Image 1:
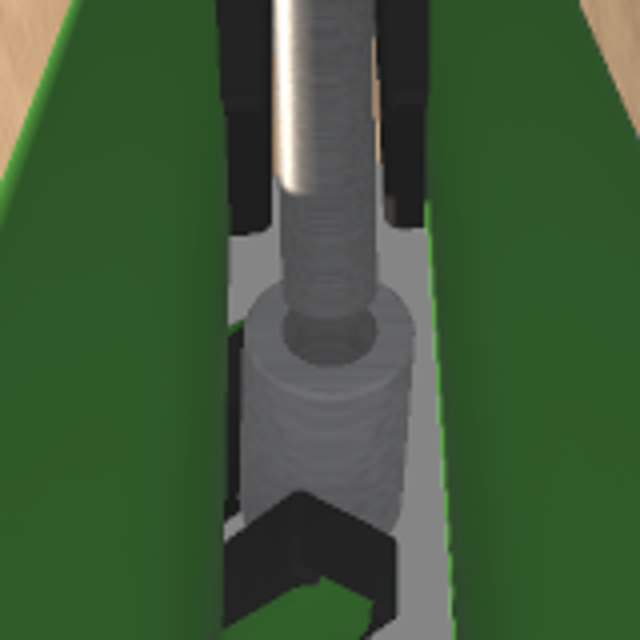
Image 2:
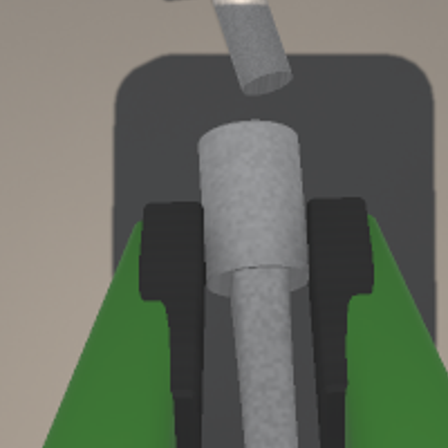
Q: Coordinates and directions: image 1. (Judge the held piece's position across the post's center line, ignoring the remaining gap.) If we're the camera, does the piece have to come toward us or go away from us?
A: toward us

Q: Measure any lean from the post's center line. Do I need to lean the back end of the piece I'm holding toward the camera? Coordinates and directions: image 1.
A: Yes.

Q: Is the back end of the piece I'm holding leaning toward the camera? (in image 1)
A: No.

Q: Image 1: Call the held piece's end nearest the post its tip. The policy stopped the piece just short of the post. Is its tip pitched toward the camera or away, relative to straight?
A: Its tip is pitched toward the camera.

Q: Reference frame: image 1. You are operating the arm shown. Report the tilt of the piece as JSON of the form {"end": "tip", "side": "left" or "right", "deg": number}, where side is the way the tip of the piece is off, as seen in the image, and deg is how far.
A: {"end": "tip", "side": "right", "deg": 3}

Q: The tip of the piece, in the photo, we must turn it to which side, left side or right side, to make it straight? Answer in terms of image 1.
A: left
